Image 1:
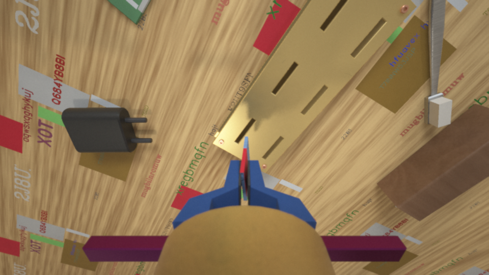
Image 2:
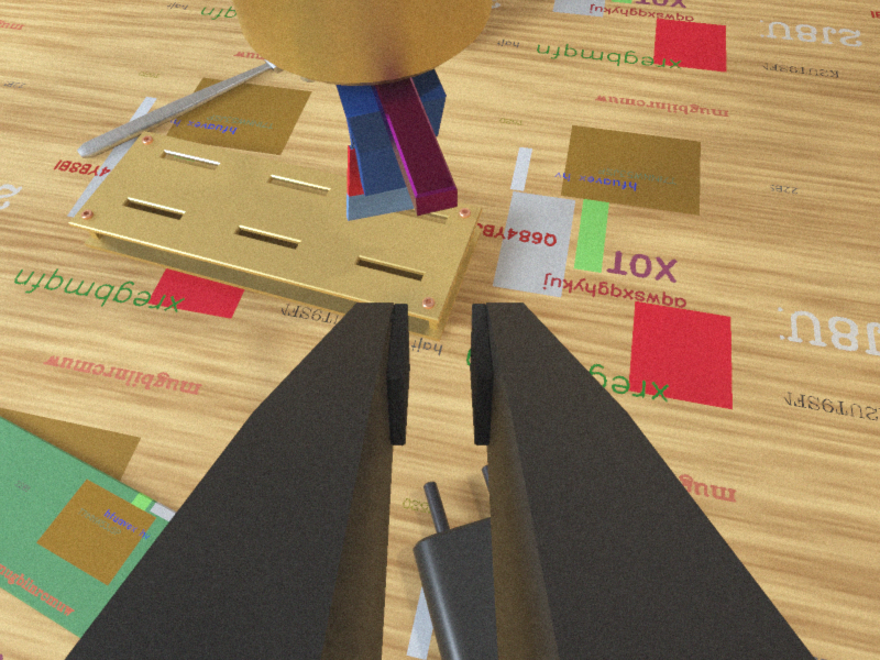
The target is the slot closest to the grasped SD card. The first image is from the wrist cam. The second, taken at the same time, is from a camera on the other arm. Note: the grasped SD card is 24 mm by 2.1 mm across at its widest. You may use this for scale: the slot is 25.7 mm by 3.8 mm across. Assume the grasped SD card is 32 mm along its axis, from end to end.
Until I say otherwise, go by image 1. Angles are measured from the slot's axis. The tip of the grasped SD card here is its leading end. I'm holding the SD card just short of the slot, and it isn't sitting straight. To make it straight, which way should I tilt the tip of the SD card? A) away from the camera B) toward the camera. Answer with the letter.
A
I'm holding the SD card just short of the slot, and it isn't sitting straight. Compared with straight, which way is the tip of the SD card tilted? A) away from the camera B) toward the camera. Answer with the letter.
B
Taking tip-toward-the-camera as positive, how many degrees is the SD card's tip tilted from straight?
8.2 degrees
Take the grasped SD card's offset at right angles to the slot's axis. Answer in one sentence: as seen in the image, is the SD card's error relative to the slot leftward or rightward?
Its error is rightward.
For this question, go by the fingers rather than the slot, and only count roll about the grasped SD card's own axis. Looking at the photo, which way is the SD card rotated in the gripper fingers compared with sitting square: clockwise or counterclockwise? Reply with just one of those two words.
counterclockwise
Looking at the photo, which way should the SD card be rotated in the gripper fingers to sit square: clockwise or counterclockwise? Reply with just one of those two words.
clockwise
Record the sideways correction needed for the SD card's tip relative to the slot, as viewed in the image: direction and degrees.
Left, 4.9°
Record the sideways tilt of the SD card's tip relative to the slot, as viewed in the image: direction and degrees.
Right, 4.9°
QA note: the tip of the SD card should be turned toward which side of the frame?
Left
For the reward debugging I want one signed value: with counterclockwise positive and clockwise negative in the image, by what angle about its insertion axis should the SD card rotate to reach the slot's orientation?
-38.1°
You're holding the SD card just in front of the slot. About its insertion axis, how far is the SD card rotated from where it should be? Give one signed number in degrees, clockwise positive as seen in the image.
-38.1°
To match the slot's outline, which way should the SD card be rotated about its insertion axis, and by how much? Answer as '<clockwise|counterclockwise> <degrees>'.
clockwise 38.1
